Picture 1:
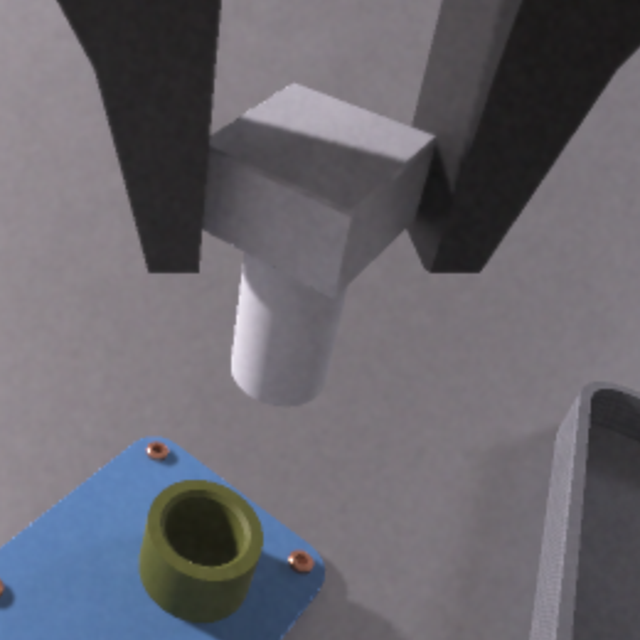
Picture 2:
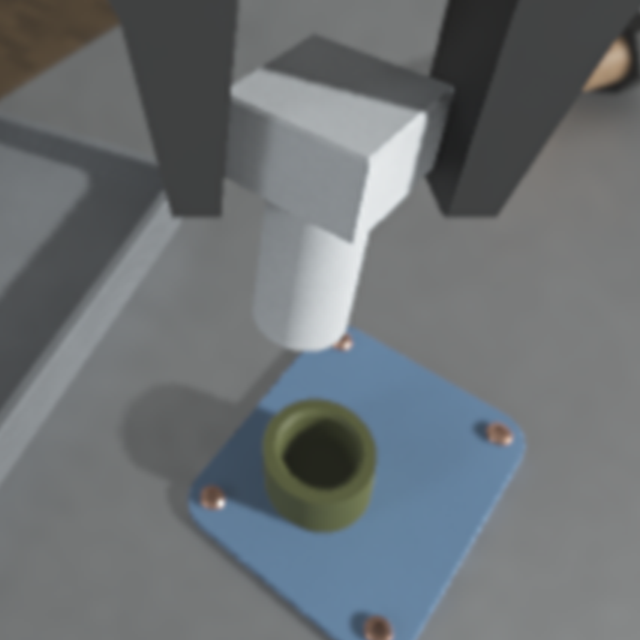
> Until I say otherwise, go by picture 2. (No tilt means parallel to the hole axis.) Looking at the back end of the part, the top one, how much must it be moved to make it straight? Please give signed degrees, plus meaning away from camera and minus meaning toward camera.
-6°
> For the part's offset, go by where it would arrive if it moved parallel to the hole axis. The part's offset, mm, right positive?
-5 mm
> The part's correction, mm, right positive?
5 mm
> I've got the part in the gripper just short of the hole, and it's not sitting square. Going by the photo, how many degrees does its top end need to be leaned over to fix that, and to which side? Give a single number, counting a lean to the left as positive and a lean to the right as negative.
6°
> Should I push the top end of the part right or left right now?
Left
